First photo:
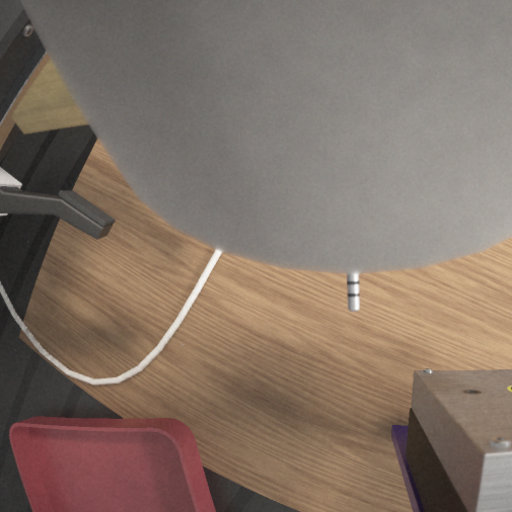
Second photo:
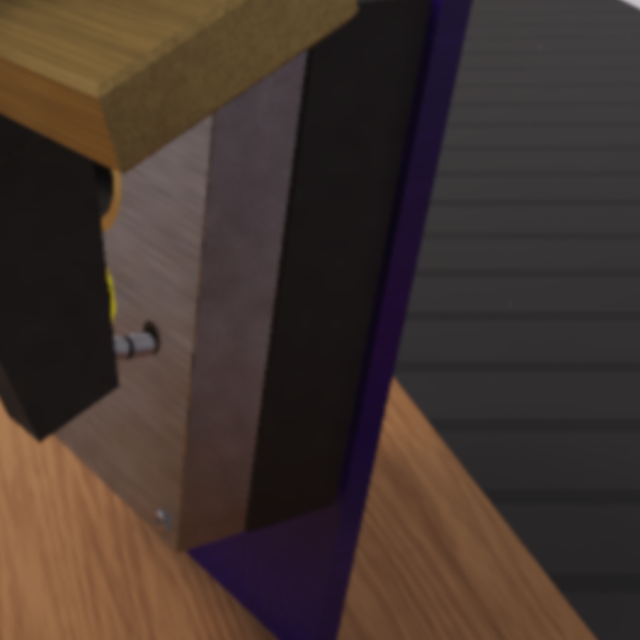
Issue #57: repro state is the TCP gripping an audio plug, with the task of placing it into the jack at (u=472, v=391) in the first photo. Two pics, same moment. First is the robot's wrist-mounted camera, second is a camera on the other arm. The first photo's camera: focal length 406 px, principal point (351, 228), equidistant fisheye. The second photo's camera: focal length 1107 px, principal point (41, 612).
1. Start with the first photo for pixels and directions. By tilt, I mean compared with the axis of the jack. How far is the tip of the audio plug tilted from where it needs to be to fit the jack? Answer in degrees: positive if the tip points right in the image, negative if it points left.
+3°

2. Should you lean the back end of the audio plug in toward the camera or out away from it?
away

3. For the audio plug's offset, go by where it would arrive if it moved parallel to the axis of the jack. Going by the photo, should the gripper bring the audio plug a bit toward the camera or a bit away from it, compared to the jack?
A bit away from the camera, 31.1 mm.

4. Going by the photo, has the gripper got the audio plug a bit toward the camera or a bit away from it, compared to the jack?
A bit toward the camera, 31.1 mm.

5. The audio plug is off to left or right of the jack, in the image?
Left

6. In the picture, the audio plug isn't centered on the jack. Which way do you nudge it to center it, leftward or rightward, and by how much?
Rightward, 39.2 mm

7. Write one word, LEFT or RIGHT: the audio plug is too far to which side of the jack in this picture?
LEFT
